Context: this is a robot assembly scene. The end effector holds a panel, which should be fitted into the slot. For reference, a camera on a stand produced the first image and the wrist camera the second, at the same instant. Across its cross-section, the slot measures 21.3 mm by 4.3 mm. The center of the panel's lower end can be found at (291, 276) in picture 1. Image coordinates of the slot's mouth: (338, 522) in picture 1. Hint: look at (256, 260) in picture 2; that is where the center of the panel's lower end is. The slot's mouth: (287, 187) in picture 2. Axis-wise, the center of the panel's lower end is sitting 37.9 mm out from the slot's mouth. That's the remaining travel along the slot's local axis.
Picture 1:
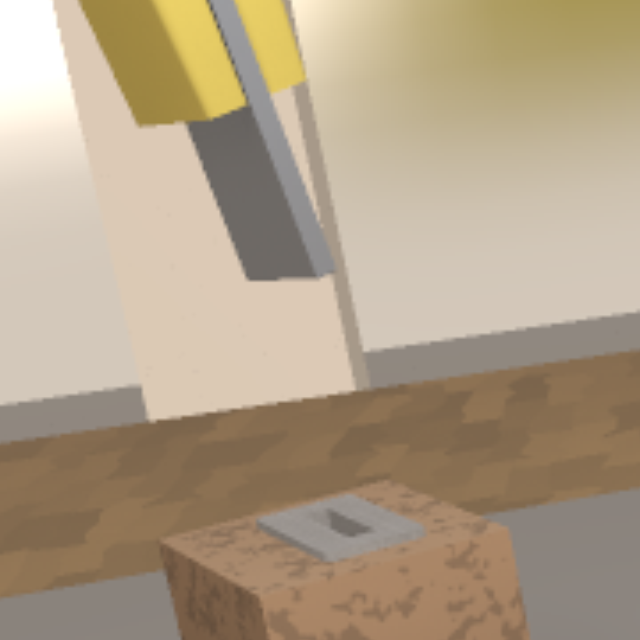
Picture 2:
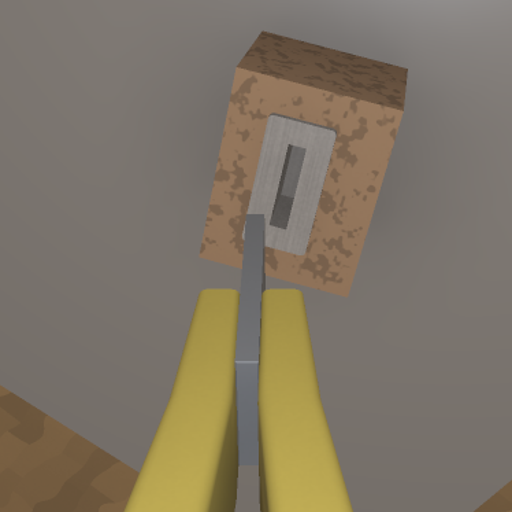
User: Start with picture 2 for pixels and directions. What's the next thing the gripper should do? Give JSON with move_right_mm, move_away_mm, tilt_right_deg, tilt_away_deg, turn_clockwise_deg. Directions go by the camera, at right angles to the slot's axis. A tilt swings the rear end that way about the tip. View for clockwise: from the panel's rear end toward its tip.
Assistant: {"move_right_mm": 0.8, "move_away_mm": 0.7, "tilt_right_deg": -9, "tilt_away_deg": 0, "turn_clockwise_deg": 12}
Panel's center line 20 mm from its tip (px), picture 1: (241, 146)
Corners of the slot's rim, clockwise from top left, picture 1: (301, 515), (327, 508), (375, 530), (349, 537)
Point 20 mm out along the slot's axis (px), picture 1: (310, 394)
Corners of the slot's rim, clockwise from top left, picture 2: (288, 144), (306, 148), (286, 229), (269, 225)
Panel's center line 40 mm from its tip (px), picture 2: (249, 393)
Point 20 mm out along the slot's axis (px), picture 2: (273, 225)
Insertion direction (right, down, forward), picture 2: [0.15, -0.46, 0.87]
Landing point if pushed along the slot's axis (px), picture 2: (285, 184)
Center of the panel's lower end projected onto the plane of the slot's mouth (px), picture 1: (344, 522)

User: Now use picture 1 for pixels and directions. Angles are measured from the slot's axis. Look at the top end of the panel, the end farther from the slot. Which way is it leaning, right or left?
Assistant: Left

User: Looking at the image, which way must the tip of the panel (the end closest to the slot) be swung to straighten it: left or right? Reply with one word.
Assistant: left
